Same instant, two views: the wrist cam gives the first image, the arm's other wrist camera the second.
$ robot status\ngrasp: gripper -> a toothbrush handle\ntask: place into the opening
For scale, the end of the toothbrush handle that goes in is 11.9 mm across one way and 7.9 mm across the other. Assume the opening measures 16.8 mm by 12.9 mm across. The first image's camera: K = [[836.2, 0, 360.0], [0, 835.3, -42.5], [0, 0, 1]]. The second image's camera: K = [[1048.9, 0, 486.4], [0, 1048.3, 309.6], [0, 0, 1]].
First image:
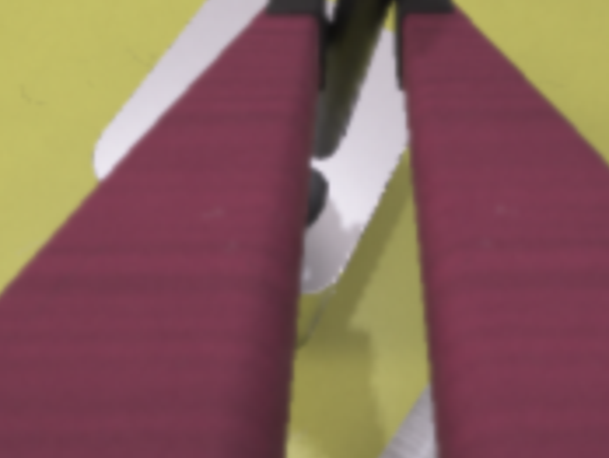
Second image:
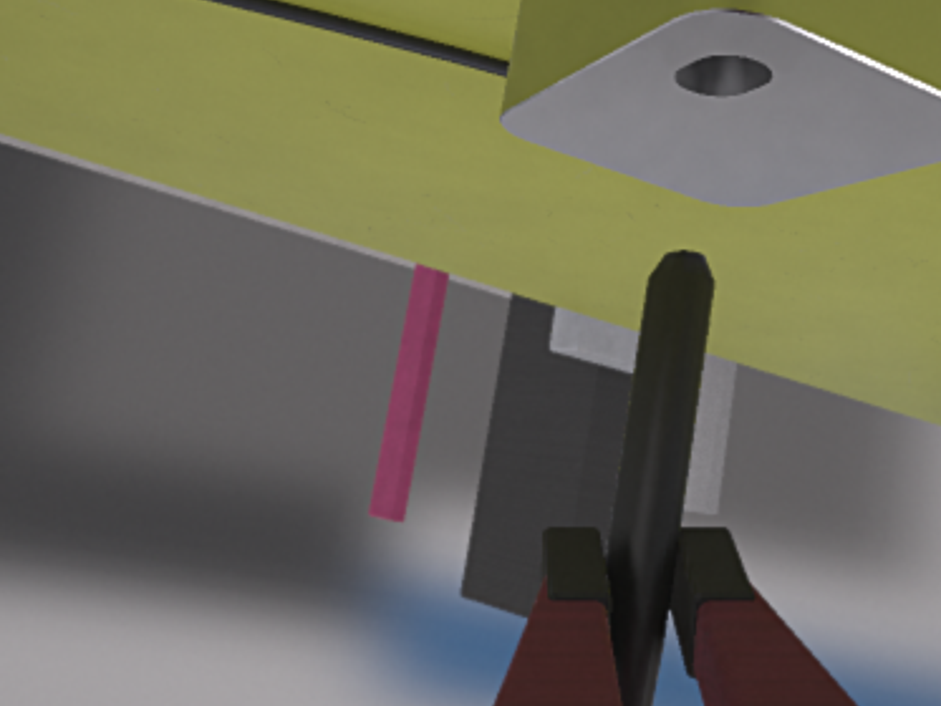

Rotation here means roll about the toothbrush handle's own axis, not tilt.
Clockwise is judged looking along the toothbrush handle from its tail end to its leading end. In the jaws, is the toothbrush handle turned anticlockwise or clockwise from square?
Clockwise
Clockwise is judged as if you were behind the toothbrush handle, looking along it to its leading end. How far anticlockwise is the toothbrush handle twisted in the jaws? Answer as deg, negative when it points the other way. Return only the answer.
-26.9
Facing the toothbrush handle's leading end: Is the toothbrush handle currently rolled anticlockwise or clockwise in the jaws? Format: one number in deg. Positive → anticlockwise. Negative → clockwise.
+26.9
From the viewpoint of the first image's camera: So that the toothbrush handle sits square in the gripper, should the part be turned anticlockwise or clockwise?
Anticlockwise
